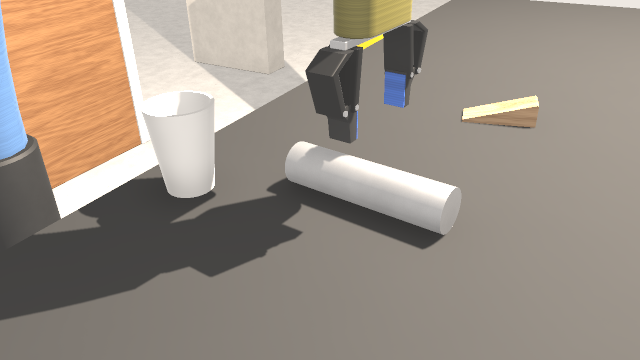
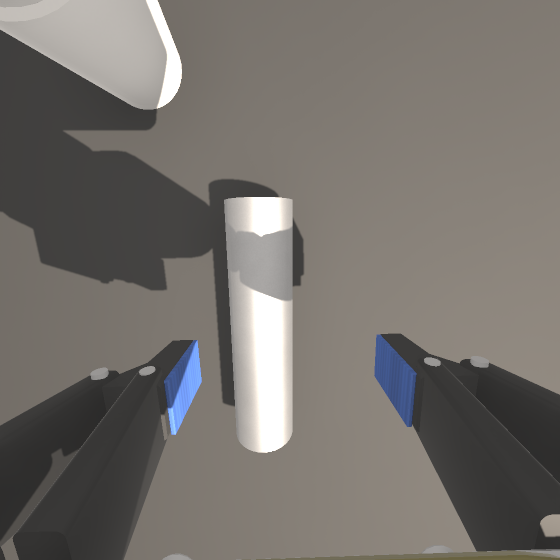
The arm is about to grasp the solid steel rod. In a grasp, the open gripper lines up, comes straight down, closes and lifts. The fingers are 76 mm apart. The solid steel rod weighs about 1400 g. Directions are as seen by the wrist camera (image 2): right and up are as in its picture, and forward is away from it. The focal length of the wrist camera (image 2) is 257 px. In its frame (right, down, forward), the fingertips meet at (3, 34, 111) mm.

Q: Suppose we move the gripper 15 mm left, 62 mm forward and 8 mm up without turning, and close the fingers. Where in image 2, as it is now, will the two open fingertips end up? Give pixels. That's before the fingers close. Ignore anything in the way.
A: (206, 320) and (319, 316)

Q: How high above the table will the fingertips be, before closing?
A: 11 mm

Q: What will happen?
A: It's held firmly, and lifts cleanly.

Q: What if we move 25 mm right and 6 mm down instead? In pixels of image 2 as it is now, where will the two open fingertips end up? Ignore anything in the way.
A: (258, 375) and (433, 370)

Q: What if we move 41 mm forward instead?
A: (221, 339) and (349, 335)

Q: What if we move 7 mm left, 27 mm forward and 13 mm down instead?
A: (203, 368) and (343, 364)
